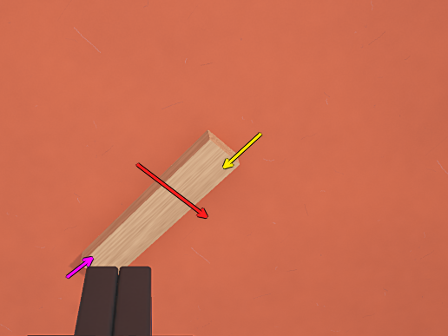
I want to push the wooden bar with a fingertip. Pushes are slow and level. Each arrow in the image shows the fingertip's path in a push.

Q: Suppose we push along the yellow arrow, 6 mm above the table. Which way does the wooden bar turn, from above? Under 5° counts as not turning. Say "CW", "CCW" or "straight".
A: straight
